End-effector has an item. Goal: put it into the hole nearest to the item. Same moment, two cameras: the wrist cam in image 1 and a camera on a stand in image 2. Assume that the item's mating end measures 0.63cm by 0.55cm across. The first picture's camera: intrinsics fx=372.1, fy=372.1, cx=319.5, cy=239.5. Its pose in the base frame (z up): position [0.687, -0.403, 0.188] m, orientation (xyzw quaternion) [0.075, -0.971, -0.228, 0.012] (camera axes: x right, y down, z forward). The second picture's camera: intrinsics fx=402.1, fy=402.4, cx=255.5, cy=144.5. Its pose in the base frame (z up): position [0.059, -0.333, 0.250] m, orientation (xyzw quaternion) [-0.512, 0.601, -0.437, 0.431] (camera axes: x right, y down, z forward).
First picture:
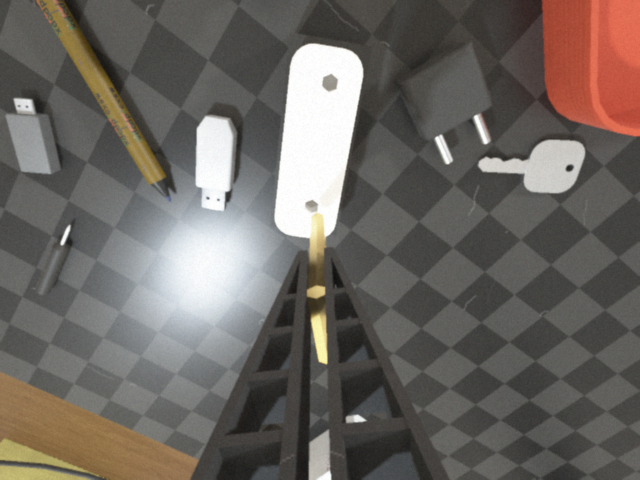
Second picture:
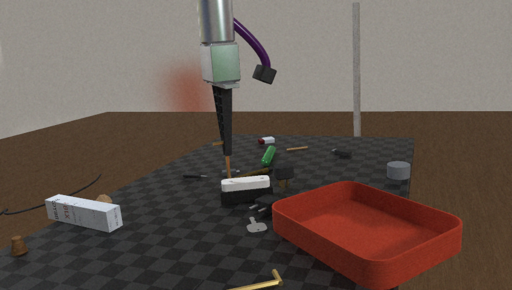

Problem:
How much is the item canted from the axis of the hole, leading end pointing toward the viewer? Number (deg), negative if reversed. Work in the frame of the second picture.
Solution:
-1
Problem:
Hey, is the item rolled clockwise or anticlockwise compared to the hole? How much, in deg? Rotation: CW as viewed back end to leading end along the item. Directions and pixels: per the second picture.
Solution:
anticlockwise, 17°
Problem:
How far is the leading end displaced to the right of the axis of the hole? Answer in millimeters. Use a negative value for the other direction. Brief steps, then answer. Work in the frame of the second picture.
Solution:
Leading end at (229, 178), hole at (230, 181)
Gap along the axis ≈ 7.2 mm
Pushed straight in, it lands at (229, 182)
Its miss has a component of 1.3 px to the left
Scale that way ≈ 0.62 px/mm
Offset = 1.3 / 0.62 = 2.1 mm
Final answer: -2.1
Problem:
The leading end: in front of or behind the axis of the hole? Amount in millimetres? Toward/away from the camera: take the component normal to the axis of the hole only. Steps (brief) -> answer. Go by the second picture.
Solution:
The second picture: leading end at (229, 178), hole at (230, 181)
The first picture: leading end at (317, 218), hole at (311, 206)
Let g be the gap along the axis, d the offset away from the second picture's camera, and s the offset to the right in the second picture
s ≈ -2.0 mm
In the second picture it looks 5.7 mm out along the axis: 0.94 g + 0.33 d = 5.7
In the first picture it looks 3.2 mm across the axis (right is positive): -1.0 d + 0.07 s = 3.2
Solving: g = 7.2 mm, d = -3.3 mm
Final answer: in front, 3.3 mm
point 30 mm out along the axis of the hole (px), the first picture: (308, 236)
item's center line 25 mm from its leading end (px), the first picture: (317, 244)
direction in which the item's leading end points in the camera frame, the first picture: [-0.01, -0.44, 0.90]
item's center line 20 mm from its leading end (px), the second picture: (228, 166)
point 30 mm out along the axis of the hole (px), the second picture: (229, 163)
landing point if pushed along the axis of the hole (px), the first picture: (318, 212)
